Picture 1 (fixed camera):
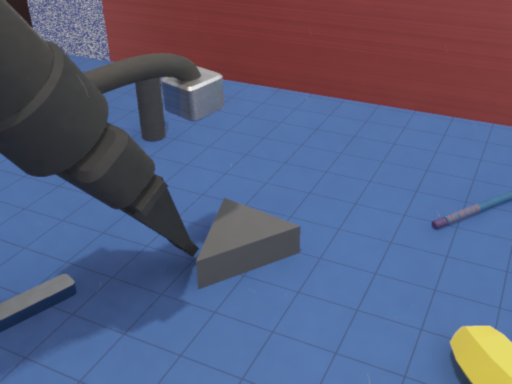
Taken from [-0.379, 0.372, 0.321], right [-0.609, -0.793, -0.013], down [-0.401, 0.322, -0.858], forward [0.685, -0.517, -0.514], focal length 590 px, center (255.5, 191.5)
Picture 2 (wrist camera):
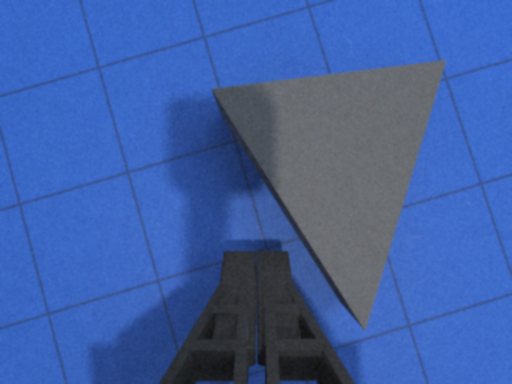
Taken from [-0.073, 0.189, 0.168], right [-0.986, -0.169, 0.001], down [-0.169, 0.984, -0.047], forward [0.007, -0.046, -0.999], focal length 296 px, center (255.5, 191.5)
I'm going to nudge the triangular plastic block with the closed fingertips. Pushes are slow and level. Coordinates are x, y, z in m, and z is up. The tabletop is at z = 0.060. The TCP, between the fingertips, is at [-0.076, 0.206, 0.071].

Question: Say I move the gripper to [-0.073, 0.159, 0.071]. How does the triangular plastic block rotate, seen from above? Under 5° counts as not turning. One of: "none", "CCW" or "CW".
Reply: CW

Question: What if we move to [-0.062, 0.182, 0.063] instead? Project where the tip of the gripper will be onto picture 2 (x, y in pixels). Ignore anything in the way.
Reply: [226, 180]

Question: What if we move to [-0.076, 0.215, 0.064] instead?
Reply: [251, 280]

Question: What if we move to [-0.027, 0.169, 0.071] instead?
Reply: [129, 120]
